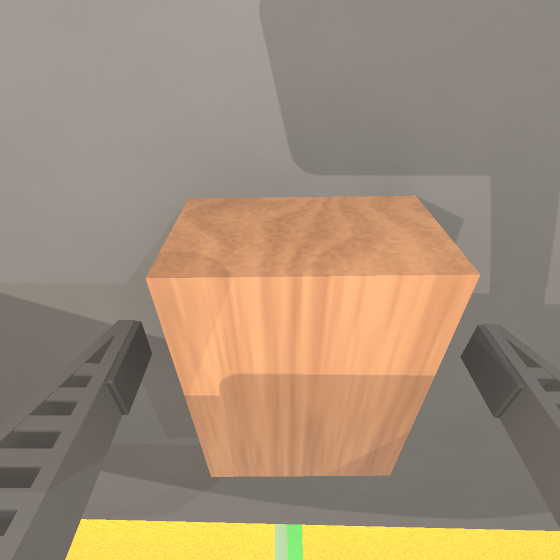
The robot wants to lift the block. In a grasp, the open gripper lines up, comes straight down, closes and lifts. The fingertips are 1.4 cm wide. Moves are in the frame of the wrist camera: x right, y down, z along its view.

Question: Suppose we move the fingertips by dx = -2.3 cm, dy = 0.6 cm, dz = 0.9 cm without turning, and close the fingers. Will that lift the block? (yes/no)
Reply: no
